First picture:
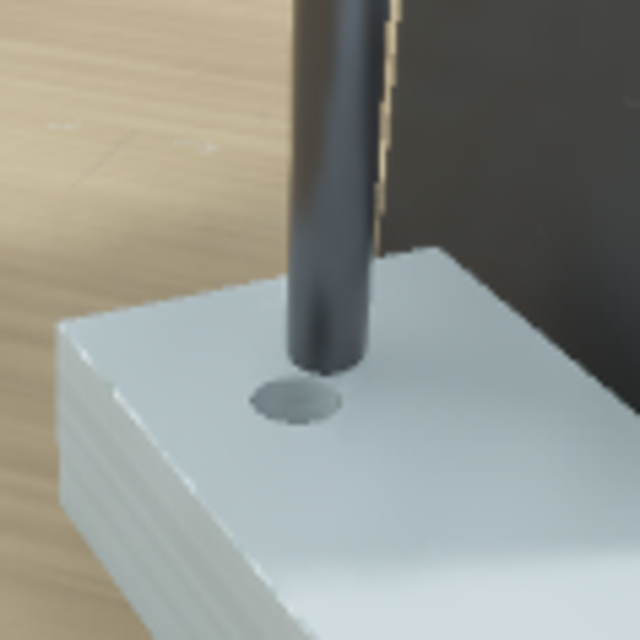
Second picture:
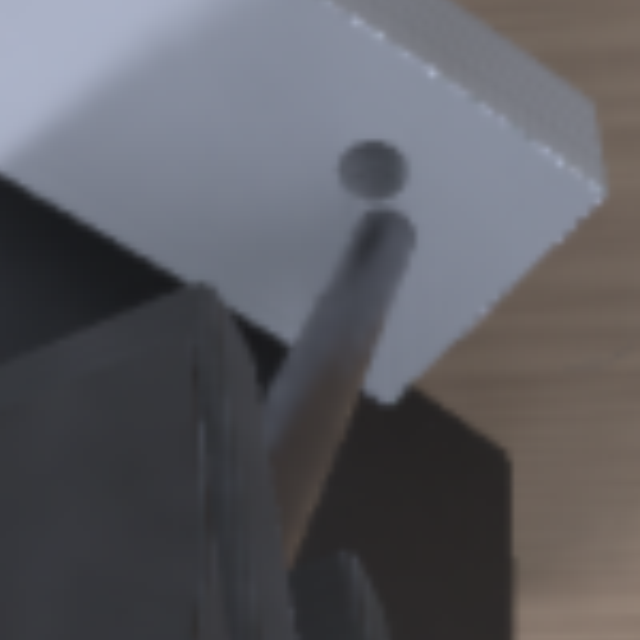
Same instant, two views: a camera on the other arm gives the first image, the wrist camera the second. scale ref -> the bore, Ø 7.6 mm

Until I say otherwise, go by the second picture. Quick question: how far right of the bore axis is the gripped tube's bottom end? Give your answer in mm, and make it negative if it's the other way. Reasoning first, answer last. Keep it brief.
Tip at (384, 238), bore at (373, 171)
Gap along the axis ≈ 1.3 mm
Pushed straight in, it lands at (384, 232)
Its miss has a component of 13.6 px right
Scale that way ≈ 9.34 px/mm
Offset = 13.6 / 9.34 = 1.5 mm
So: +1.5
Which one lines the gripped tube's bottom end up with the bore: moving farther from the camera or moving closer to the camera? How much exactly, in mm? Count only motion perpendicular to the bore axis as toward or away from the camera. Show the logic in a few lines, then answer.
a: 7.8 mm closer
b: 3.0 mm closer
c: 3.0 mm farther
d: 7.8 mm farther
The second picture: tip at (384, 238), bore at (373, 171)
The first picture: tip at (326, 345), bore at (296, 400)
Let g be the gap along the axis, d the offset away from the second picture's camera, and s the offset to the right in the second picture
s ≈ 1.5 mm
In the second picture it looks 7.2 mm out along the axis: 0.54 g + 0.84 d - 0.01 s = 7.2
In the first picture it looks 4.9 mm out along the axis: 0.86 g + 0.45 d + 0.23 s = 4.9
Solving: g = 1.2 mm, d = 7.8 mm
So: a
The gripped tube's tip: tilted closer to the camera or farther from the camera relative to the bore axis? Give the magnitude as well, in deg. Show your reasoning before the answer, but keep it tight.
If it were straight, the gripped tube would be seen about 35° from end-on
It's seen about 19° from end-on
Its rear end leans 35 - 19 = 16° closer to the camera, so its tip points farther from the camera
So: farther, 16°
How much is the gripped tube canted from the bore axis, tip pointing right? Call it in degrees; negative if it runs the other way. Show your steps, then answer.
Tip at (384, 238)
50 mm back along its center line: (301, 422)
If it were straight, that would be at (369, 574)
The difference has a component of 75.0 px left
At about 12.0 px/mm, that's 75.0 / 12.0 = 6.2 mm
Its rear end leans asin(6.2 / 50) = 7° that way, so its tip points right
So: +7
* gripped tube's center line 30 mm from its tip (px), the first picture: (338, 70)
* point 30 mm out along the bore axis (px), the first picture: (317, 56)
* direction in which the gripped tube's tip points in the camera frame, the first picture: [0.11, 0.56, 0.82]
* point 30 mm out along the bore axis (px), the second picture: (365, 347)
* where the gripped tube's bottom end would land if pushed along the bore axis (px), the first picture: (325, 358)
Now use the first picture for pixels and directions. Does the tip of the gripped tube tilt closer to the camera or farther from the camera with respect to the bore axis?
farther
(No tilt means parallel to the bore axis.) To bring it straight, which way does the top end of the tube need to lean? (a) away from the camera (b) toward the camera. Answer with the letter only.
a
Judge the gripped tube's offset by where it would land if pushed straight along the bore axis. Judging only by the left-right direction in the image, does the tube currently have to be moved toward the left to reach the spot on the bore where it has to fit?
Yes
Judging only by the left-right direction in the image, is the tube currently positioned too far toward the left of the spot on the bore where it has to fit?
No
